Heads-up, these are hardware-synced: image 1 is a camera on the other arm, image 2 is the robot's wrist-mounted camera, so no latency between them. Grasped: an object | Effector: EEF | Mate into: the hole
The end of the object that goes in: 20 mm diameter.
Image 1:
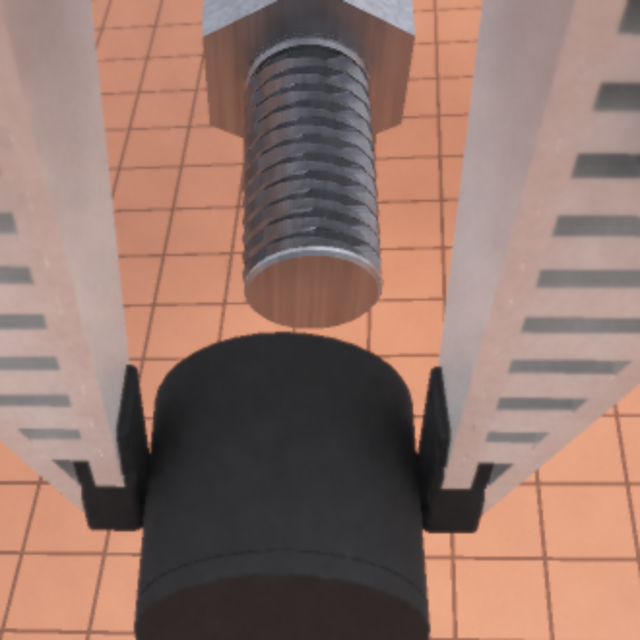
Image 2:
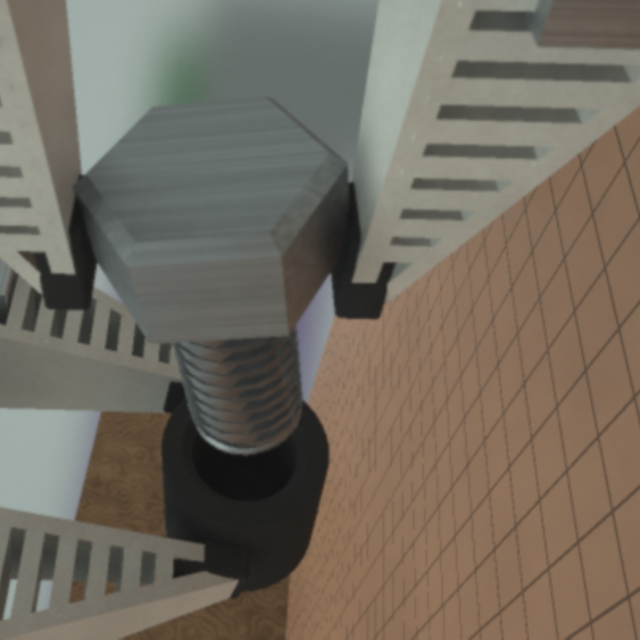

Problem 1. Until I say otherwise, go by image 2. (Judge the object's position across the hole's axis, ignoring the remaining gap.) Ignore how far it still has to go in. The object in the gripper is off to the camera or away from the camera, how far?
To the camera, 4 mm.
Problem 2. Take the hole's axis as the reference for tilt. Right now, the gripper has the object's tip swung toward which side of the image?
Right
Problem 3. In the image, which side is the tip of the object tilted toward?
Right
